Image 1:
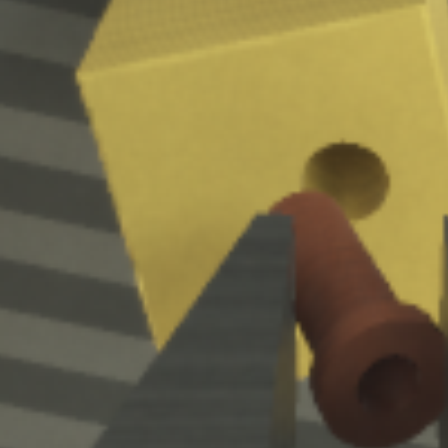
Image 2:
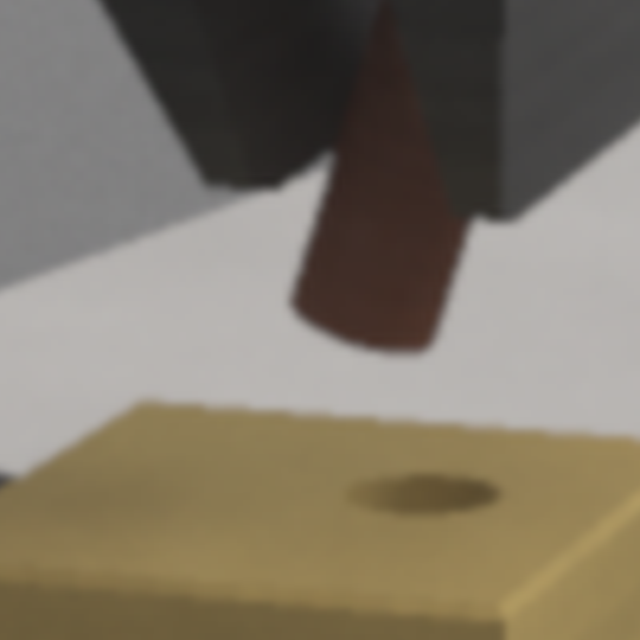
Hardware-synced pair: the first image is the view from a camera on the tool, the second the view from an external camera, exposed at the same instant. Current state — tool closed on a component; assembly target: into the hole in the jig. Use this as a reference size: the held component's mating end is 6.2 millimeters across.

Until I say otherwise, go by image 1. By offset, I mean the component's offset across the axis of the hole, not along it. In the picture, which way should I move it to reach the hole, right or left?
right

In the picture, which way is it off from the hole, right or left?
left

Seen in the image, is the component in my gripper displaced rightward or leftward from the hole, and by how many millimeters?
Leftward, 2.8 mm

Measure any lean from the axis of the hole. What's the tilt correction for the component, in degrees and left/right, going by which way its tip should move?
19° right

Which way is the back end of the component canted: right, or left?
It's canted right.

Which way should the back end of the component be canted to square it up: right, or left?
It should be canted left.
